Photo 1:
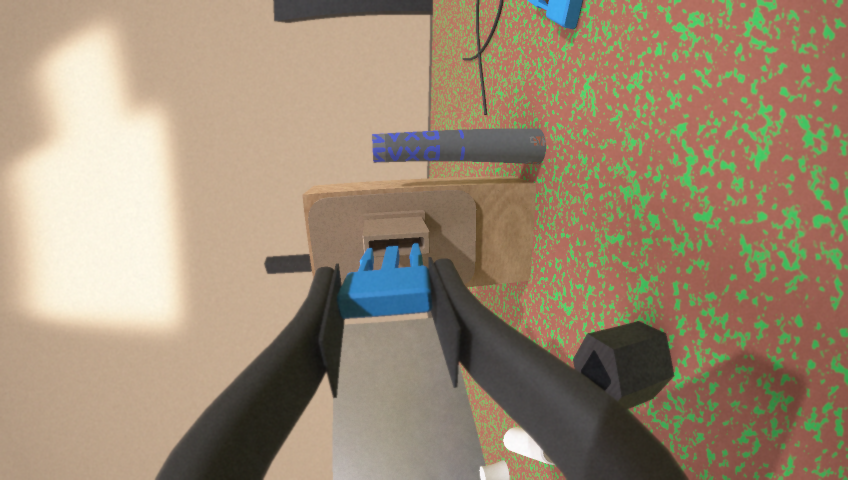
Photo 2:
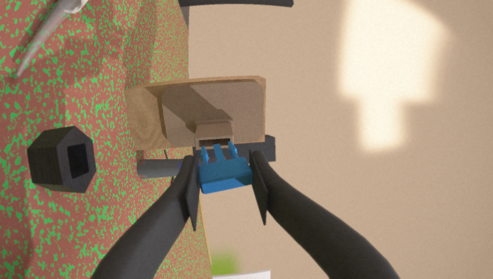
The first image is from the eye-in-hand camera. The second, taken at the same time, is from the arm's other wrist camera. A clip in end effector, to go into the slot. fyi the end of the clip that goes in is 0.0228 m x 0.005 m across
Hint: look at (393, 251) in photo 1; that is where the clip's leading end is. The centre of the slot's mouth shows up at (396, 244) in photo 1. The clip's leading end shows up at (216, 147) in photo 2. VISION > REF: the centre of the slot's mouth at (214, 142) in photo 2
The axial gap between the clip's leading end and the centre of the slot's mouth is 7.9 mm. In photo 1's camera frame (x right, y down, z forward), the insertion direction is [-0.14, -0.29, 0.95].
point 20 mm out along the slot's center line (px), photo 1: (400, 262)
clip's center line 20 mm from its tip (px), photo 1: (389, 271)
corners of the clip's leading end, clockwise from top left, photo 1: (366, 248), (418, 243), (419, 255), (368, 260)
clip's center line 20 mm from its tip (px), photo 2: (220, 161)
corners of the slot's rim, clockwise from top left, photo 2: (197, 140), (230, 138), (230, 145), (198, 147)
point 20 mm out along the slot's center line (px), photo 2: (213, 155)
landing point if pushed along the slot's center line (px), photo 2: (216, 142)
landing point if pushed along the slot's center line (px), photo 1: (392, 245)

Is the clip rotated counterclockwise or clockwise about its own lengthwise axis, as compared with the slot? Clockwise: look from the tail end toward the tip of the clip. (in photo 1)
counterclockwise

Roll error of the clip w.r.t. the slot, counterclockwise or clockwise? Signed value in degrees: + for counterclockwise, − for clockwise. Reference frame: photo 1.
4.1

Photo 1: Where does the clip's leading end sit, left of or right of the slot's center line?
left

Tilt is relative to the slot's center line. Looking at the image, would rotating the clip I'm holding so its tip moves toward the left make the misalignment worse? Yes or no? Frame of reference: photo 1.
No

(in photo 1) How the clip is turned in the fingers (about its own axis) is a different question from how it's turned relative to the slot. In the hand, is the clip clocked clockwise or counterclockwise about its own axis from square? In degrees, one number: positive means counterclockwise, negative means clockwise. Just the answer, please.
4.1

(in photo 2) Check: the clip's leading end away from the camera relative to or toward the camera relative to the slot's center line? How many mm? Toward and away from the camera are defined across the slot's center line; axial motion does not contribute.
toward, 0.3 mm

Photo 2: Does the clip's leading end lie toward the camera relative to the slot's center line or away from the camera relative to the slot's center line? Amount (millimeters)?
toward, 0.3 mm
